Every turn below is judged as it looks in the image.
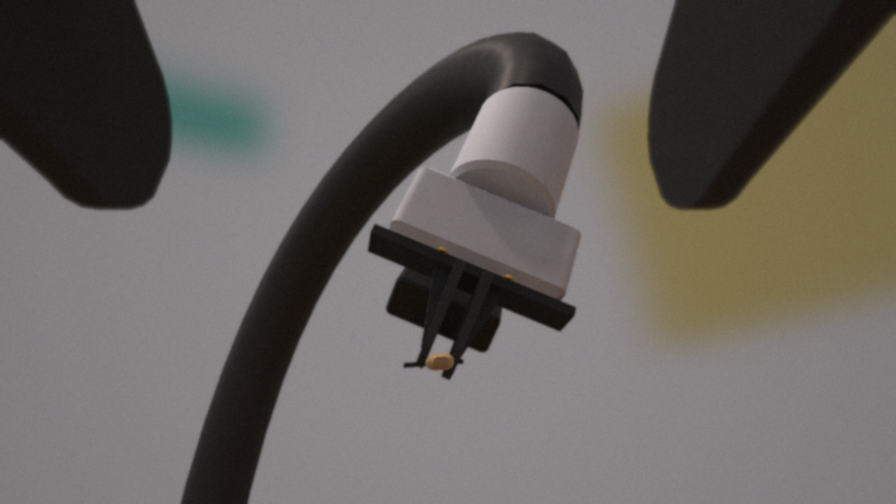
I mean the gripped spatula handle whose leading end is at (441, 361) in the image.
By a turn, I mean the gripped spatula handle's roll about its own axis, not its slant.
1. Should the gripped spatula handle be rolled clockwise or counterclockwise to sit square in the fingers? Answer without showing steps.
Clockwise
